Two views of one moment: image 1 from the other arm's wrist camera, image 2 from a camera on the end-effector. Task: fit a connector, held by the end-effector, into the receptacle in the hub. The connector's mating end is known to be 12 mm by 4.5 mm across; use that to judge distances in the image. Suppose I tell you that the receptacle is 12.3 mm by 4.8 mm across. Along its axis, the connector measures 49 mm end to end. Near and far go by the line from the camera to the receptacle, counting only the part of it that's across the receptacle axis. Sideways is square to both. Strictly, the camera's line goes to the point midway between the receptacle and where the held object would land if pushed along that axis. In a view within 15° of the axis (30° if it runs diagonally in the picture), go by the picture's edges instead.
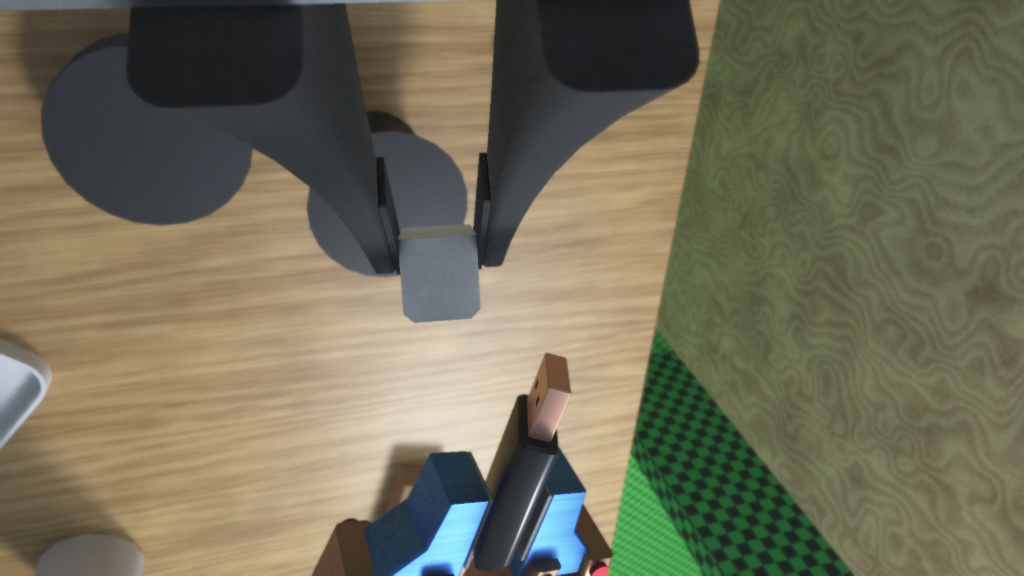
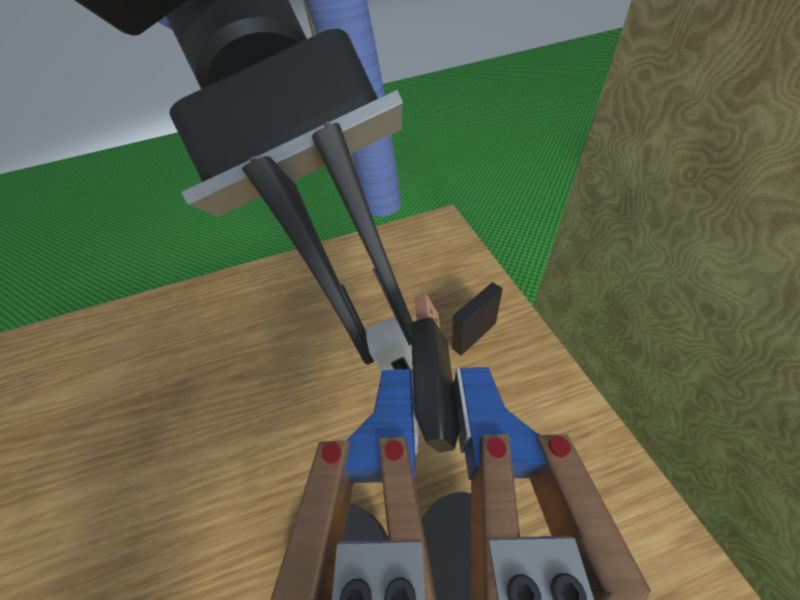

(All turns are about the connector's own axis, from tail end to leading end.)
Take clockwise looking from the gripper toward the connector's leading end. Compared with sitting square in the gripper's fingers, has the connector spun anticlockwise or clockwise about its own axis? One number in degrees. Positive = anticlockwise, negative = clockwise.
23
